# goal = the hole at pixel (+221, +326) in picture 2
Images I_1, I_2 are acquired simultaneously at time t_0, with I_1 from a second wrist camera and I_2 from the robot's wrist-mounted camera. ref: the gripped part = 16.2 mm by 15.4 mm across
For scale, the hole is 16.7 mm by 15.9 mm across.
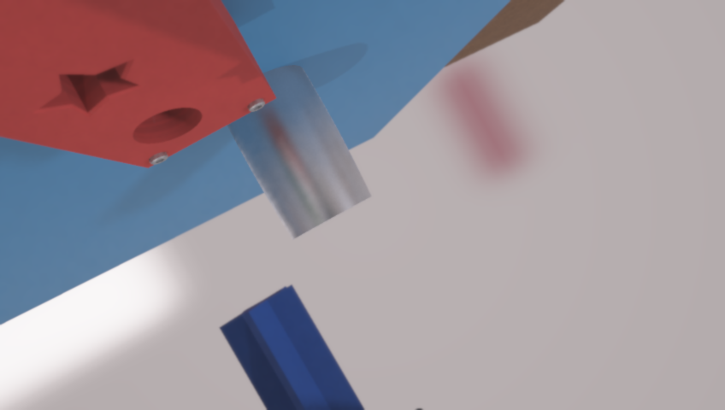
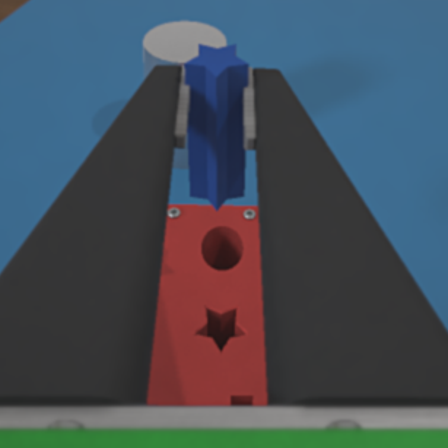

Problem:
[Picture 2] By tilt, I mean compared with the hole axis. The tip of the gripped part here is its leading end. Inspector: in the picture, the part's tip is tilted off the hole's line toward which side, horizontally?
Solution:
Right
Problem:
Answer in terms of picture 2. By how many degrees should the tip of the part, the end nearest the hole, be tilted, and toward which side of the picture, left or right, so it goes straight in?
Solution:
2° to the left
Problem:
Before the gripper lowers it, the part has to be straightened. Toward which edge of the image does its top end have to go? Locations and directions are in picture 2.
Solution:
Right
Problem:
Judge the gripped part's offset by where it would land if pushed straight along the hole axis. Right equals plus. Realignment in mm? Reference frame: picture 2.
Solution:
3.0 mm
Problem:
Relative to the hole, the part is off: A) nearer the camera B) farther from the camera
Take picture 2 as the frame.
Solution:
B
